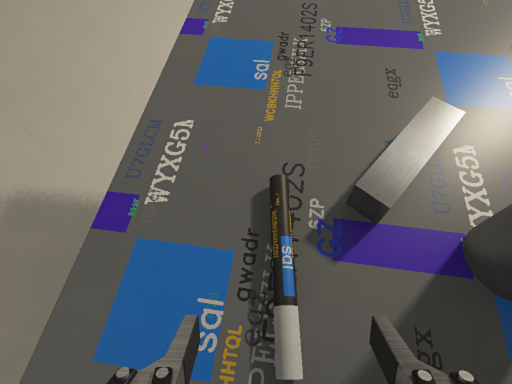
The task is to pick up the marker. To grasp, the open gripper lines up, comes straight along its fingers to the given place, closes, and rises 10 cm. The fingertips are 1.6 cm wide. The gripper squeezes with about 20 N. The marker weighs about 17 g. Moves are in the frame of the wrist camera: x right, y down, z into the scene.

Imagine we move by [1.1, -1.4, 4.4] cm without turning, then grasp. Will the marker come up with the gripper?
No.
